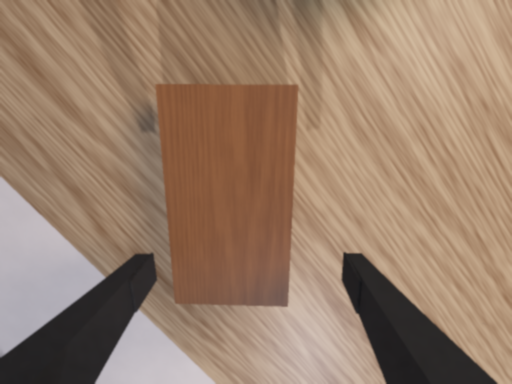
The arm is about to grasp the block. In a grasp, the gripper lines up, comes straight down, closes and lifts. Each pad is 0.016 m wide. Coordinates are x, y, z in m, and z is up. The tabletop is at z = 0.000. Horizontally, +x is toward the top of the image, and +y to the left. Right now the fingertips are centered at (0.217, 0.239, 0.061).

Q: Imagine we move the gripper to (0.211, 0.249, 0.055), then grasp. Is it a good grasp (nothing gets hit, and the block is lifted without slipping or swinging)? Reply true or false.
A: false

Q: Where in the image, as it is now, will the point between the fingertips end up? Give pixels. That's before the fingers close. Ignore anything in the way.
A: (228, 270)

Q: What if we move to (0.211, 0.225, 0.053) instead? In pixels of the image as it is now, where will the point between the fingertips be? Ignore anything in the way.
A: (274, 268)

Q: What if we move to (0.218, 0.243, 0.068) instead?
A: (237, 272)

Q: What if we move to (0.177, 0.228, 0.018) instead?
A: (267, 285)

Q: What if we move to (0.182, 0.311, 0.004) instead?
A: (154, 264)
